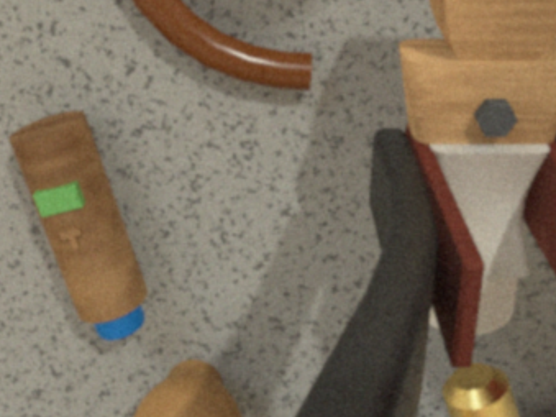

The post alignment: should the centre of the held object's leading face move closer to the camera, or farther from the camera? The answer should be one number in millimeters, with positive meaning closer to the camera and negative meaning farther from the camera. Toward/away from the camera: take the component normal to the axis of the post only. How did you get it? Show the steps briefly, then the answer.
Leading end at [459, 303], post at [472, 376]
Gap along the axis ≈ 13.5 mm
Pushed straight on, it lands at [481, 375]
Its miss has a component of 1.5 px closer to the camera
Scale that way ≈ 4.14 px/mm
Offset = 1.5 / 4.14 = 0.4 mm
So: -0.4

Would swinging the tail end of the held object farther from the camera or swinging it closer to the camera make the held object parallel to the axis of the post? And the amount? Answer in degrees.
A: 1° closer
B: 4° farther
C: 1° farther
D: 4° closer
B

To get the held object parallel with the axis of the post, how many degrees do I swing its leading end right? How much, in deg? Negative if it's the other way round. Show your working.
Leading end at [459, 303]
30 mm back along its center line: [481, 120]
If it were straight, that would be at [404, 125]
The difference has a component of 74.7 px right
At about 7.45 px/mm, that's 74.7 / 7.45 = 10.0 mm
Its tail end leans asin(10.0 / 30) = 19° that way, so its leading end points left
So: 19

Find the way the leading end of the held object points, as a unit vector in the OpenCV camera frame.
[0.00, 0.91, 0.41]

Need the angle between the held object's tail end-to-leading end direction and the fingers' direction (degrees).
90°

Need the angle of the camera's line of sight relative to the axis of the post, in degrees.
52°

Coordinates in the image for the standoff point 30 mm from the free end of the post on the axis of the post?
[420, 211]

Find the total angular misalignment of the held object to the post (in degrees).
20°
